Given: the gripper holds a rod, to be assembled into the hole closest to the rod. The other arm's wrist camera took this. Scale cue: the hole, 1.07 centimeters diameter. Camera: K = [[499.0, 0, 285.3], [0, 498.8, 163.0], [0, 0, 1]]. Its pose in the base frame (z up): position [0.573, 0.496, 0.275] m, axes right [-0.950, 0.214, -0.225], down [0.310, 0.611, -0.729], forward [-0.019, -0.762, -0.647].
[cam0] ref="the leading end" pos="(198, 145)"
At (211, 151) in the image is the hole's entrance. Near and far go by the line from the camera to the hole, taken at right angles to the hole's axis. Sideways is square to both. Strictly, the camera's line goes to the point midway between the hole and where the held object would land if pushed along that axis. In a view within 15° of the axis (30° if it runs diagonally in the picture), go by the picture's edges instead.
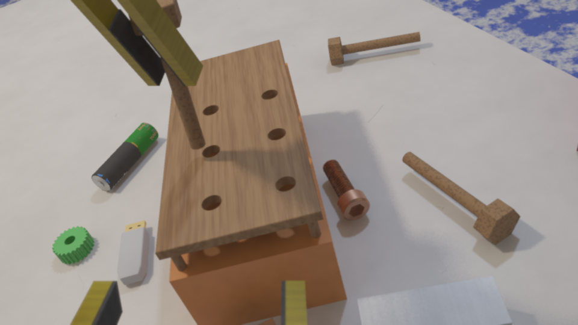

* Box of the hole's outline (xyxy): [202, 145, 220, 157]
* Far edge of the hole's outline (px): (208, 146)
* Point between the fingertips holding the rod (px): (175, 76)
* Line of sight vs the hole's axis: 54°
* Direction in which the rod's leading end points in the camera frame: [0.16, 0.79, 0.59]
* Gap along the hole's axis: 7.7 mm
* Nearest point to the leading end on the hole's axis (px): (206, 140)
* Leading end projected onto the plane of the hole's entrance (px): (202, 155)

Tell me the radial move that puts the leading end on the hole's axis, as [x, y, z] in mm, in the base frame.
[-5.1, -1.2, 0.0]

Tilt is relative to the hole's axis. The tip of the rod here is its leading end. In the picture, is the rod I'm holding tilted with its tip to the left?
Yes

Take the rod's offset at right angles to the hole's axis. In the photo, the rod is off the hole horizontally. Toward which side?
The left side

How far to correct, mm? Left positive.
-5.2 mm

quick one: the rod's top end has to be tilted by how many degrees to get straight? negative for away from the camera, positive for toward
+3°

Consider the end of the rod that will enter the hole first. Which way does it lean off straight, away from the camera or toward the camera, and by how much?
Toward the camera, 3°

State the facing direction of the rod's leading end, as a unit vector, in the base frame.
[0.08, 0.06, -0.99]

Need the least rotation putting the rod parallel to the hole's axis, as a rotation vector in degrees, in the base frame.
[-4, 5, 0]

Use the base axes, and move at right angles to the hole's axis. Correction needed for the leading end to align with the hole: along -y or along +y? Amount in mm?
1.2 mm -y
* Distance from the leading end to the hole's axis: 5.2 mm
